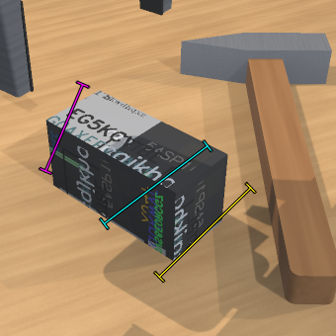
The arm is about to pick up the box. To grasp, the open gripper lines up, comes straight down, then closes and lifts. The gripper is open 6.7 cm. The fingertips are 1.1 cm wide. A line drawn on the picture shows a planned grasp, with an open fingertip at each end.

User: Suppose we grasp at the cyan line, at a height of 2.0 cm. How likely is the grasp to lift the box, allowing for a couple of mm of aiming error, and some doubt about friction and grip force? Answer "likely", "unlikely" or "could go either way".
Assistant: likely
